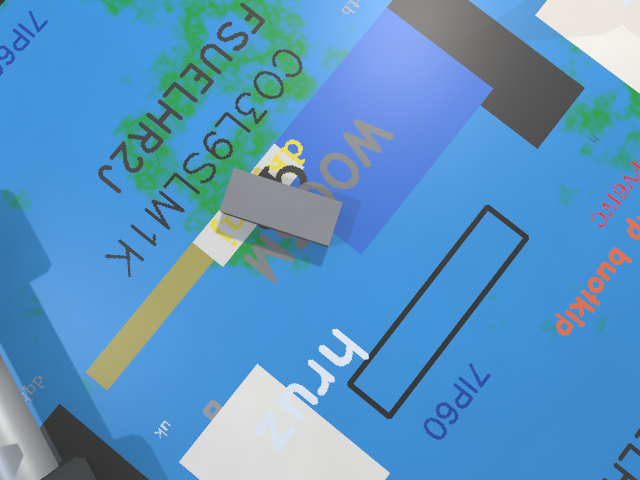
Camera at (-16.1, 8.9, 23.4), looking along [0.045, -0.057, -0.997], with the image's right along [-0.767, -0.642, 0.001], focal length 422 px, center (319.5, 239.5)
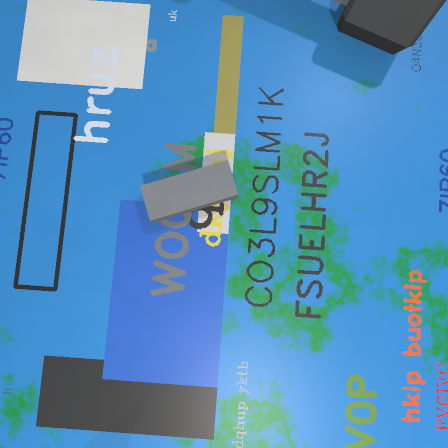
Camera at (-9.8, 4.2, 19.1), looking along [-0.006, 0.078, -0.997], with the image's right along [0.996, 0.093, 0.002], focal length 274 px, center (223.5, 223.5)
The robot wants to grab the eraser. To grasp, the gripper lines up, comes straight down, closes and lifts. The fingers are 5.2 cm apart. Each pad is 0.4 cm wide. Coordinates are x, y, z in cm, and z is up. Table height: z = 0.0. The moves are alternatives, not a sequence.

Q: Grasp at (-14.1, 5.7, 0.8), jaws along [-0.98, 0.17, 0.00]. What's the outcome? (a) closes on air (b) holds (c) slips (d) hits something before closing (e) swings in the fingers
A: c

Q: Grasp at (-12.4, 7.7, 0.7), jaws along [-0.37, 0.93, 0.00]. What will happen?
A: It's held firmly, and lifts cleanly.

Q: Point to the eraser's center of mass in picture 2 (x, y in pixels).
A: (190, 192)

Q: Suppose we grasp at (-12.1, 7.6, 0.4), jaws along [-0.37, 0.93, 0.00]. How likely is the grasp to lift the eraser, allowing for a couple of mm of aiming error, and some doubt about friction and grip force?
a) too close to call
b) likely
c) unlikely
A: b

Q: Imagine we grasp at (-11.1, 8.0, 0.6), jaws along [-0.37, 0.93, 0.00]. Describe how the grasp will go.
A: It's held firmly, and lifts cleanly.

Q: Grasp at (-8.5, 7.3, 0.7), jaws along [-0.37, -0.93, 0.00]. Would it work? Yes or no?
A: No

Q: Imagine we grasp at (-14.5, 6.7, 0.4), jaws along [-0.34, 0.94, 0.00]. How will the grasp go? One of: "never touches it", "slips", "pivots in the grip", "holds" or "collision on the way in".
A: holds

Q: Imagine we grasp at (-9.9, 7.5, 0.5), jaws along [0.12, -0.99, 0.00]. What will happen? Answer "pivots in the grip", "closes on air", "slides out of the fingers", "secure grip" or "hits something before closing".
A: secure grip

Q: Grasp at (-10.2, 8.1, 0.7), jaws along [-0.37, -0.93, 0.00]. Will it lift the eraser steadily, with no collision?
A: No.

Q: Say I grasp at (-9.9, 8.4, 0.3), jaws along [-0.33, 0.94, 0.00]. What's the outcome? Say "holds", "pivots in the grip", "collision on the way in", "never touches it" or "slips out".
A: holds
